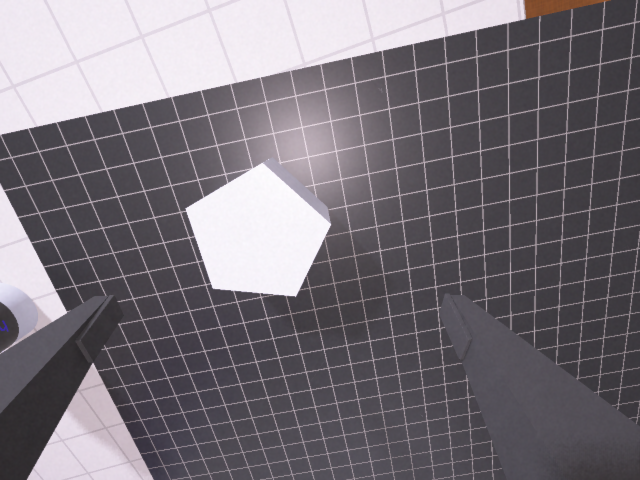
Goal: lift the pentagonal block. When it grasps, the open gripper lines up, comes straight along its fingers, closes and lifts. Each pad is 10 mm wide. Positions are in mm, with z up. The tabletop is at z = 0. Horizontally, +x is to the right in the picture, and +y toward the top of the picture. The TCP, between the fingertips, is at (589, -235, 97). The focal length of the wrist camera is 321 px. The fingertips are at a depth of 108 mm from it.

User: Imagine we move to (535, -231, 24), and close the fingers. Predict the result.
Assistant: A finger hits the pentagonal block on the way in.

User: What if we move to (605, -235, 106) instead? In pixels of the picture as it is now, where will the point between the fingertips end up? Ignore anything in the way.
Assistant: (331, 318)

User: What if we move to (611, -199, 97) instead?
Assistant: (351, 198)

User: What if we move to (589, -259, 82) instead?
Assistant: (288, 337)

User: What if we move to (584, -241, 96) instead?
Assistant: (269, 319)
